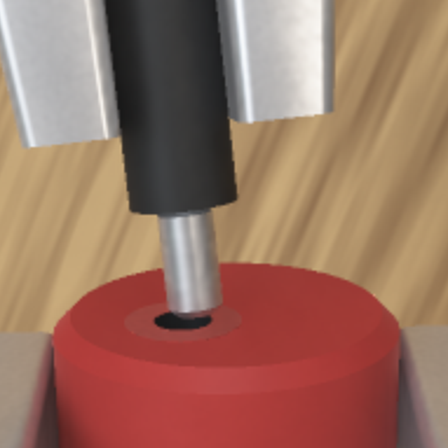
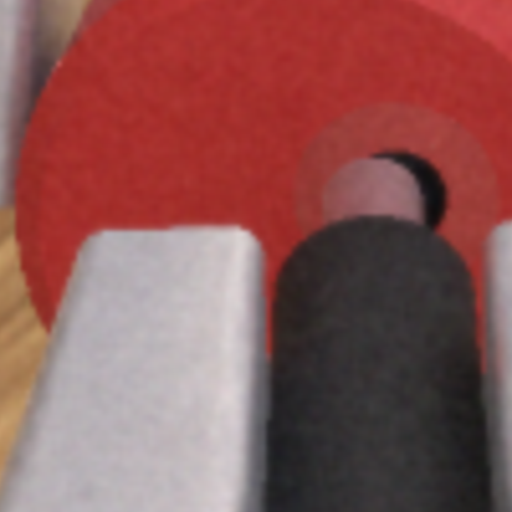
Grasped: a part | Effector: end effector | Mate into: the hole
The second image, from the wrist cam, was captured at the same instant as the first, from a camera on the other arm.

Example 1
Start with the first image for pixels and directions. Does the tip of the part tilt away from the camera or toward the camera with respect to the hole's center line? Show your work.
If it were straight, the part would be seen about 70° from end-on
It's seen about 77° from end-on
Its back end leans 77 - 70 = 7° away from the camera, so its tip points toward the camera
So: Toward
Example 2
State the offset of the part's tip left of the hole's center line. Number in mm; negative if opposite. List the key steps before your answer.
Tip at [196, 313], hole at [183, 320]
Gap along the axis ≈ 1.0 mm
Pushed straight in, it lands at [196, 322]
Its miss has a component of 13.5 px right
Scale that way ≈ 10.05 px/mm
Offset = 13.5 / 10.05 = 1.3 mm
So: -1.3
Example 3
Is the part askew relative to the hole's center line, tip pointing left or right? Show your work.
Tip at [196, 313]
30 mm back along its center line: [161, 9]
If it were straight, that would be at [189, 8]
The difference has a component of 29.0 px left
At about 10.68 px/mm, that's 29.0 / 10.68 = 2.7 mm
Its back end leans asin(2.7 / 30) = 5° that way, so its tip points right
So: Right
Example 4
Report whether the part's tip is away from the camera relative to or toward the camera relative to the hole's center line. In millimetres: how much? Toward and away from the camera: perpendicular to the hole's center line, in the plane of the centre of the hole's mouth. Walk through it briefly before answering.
The first image: tip at [196, 313], hole at [183, 320]
The second image: tip at [372, 192], hole at [396, 198]
Let g be the gap along the axis, d the offset away from the first image's camera, and s the offset to the right in the first image
s ≈ 1.3 mm
In the first image it looks 0.7 mm out along the axis: 0.94 g + 0.34 d = 0.7
In the second image it looks -0.1 mm out along the axis: 0.41 g + 0.91 d + 0.07 s = -0.1
Solving: g = 1.0 mm, d = -0.7 mm
So: Toward, 0.7 mm
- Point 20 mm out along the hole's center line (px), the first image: [178, 123]
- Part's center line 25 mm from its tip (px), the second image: [377, 465]
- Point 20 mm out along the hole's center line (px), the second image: [370, 364]
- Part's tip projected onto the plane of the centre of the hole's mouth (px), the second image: [373, 185]
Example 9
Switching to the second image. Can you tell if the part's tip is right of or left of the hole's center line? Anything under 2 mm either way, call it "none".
none
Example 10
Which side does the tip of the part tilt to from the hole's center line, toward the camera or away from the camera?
Toward
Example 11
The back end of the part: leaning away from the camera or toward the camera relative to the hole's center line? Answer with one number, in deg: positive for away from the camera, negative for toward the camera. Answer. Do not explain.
6
